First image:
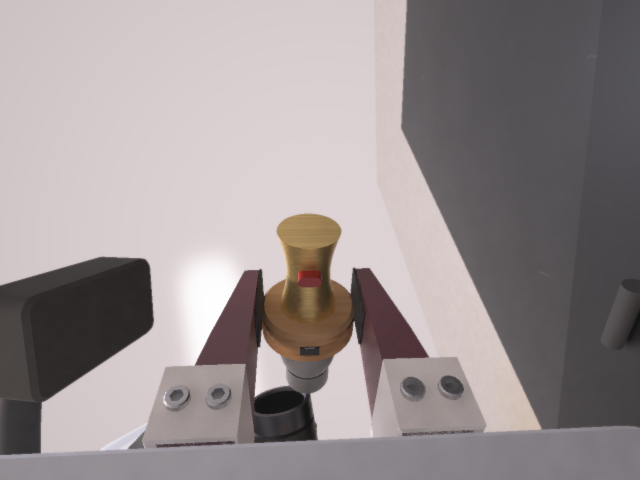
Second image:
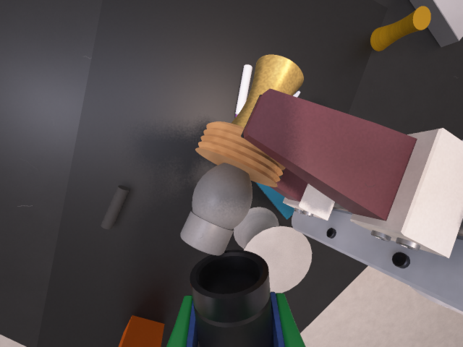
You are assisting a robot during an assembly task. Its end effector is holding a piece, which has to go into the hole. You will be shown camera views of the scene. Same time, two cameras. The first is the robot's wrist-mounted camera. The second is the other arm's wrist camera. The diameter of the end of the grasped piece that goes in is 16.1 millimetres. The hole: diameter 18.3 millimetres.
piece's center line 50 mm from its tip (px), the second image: (260, 114)
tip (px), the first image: (307, 375)
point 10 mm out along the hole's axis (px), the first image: (274, 373)
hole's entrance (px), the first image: (279, 399)
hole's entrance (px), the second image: (229, 269)
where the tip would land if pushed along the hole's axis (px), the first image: (308, 386)
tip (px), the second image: (201, 244)
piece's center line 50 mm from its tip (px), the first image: (308, 275)
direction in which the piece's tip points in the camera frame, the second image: [-0.41, 0.91, -0.09]
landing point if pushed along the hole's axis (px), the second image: (203, 255)
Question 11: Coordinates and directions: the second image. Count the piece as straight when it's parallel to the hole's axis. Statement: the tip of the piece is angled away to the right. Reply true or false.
false
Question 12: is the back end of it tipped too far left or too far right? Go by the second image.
right
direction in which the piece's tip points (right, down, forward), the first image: [-0.03, 0.83, 0.56]
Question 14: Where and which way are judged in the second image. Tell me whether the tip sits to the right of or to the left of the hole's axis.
left
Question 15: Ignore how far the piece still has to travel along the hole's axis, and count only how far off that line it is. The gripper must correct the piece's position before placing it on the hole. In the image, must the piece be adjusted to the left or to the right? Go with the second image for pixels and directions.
To the right
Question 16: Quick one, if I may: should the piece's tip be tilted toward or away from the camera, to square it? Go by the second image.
Away
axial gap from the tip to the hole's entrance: 4 mm
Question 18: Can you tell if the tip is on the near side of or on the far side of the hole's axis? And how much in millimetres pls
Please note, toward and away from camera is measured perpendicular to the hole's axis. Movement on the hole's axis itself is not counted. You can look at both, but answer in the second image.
far side, 11 mm
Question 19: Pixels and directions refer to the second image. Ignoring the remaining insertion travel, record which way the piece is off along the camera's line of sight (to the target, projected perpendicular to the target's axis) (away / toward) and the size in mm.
Away, 11 mm
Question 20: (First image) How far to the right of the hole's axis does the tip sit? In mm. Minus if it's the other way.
+12
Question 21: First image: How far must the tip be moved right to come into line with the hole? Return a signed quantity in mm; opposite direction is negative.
-12
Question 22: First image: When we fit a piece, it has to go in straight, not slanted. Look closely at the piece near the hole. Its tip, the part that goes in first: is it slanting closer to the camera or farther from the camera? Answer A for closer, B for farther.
B
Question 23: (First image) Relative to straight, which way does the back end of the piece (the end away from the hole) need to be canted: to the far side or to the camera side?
Far side
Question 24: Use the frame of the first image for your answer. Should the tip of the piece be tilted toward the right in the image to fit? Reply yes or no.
yes
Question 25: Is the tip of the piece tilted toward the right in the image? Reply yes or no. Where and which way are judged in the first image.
no
